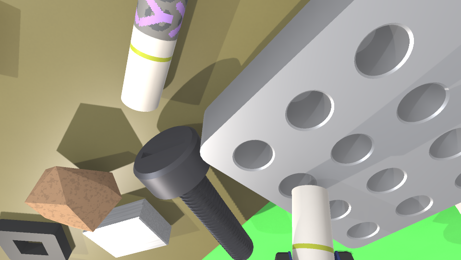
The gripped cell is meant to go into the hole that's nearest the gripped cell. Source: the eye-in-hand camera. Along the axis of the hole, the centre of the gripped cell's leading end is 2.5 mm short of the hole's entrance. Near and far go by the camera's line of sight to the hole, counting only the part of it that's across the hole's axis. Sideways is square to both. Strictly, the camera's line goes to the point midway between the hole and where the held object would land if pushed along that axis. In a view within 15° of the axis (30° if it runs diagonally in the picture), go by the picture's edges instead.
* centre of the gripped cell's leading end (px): x=309, y=190
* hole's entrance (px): x=297, y=186
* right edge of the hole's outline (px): x=314, y=181
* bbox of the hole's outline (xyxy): [280, 174, 315, 197]
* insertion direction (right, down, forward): [-0.02, -0.59, 0.81]
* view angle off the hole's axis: 51.4 degrees
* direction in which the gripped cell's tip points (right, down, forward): [0.14, -0.82, 0.55]
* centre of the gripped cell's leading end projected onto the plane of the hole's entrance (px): x=307, y=186
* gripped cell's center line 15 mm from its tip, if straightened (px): x=321, y=223

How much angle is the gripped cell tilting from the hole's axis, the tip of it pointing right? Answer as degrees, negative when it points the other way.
15.7

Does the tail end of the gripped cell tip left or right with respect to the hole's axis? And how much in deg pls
15.7 degrees left

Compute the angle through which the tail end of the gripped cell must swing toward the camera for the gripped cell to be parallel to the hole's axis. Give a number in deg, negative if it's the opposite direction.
15.4

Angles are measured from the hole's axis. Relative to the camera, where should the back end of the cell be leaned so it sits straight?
Toward the camera
